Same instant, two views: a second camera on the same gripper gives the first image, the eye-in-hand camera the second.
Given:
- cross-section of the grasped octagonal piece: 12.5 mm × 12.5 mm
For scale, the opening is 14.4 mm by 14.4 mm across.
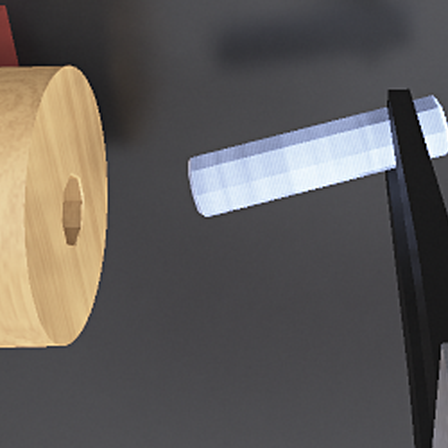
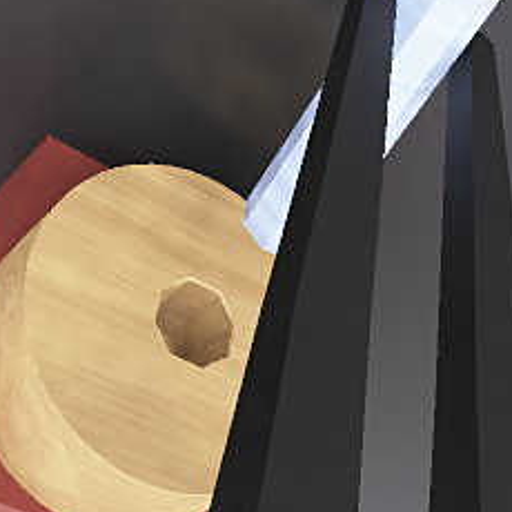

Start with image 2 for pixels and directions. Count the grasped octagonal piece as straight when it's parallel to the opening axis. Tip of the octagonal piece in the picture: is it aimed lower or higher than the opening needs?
lower
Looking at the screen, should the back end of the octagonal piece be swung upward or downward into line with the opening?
downward
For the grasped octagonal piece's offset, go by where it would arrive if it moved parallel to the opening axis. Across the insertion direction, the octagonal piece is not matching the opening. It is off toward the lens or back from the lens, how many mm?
Back from the lens, 2 mm.
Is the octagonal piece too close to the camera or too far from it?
Too far
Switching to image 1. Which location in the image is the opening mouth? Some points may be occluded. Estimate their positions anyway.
x=73, y=210
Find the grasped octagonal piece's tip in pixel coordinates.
x=195, y=188
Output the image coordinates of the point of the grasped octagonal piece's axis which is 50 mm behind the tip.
x=417, y=130
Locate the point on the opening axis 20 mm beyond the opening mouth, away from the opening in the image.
x=167, y=207
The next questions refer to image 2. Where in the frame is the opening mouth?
x=196, y=321
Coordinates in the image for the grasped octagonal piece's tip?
x=278, y=228
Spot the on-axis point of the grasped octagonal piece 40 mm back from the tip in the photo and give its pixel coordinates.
x=405, y=46
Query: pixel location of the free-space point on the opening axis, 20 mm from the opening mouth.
x=264, y=269
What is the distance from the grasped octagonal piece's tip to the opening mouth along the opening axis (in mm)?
26 mm
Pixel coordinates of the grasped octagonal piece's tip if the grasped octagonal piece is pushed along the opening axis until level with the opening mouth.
x=191, y=297
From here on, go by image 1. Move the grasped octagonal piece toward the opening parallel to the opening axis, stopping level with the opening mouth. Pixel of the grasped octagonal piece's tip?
x=76, y=191
